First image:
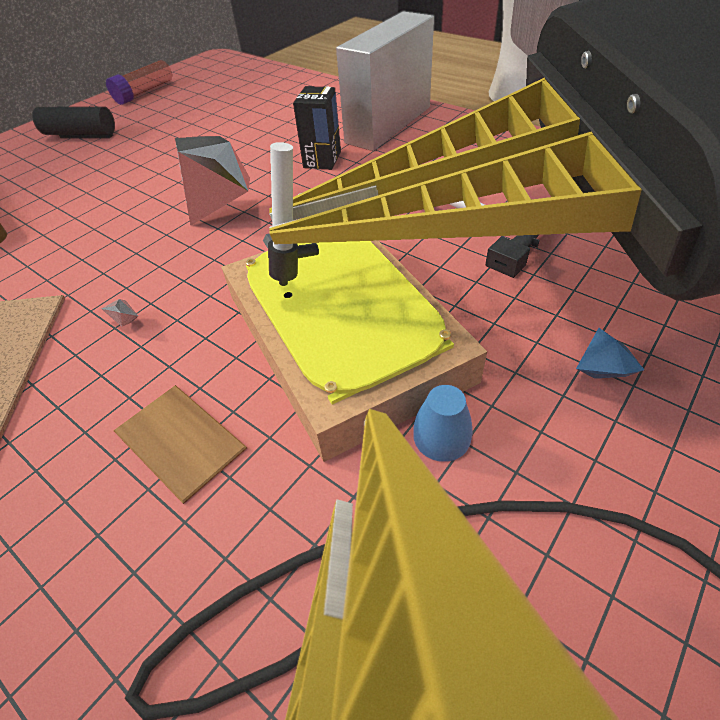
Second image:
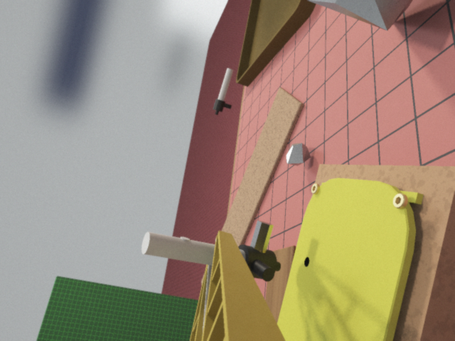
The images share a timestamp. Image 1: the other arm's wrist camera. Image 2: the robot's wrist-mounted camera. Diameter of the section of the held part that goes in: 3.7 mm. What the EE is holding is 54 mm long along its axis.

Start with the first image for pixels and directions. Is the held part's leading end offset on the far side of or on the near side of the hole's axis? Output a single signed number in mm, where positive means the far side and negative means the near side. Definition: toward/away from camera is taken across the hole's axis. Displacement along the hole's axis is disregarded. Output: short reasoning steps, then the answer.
The first image: tip at [283, 283], hole at [288, 295]
The second image: tip at [278, 266], hole at [306, 261]
Let g be the gap along the axis, d the offset away from the first image's camera, and s the offset to the right in the first image
s ≈ -0.7 mm
In the first image it looks 4.9 mm out along the axis: 0.76 g + 0.65 d = 4.9
In the second image it looks 10.4 mm out along the axis: 0.87 g - 0.19 d - 0.46 s = 10.4
Solving: g = 10.5 mm, d = -4.8 mm
Final answer: -4.8

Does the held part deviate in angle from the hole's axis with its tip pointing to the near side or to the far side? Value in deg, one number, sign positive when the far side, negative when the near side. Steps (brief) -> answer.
If it were straight, the held part would be seen about 51° from end-on
It's seen about 55° from end-on
Its tail end leans 55 - 51 = 4° to the far side, so its tip points to the near side
Final answer: -4
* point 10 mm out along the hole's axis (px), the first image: [283, 276]
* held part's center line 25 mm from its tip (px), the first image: [282, 227]
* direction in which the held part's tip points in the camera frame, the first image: [-0.11, 0.72, 0.69]
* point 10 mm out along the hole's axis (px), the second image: [284, 257]
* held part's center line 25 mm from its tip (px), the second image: [222, 256]
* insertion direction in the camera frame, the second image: [0.93, 0.25, 0.27]
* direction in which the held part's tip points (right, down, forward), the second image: [0.86, 0.26, 0.44]
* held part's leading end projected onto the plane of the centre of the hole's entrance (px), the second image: [301, 271]
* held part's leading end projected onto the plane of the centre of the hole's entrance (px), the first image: [288, 302]
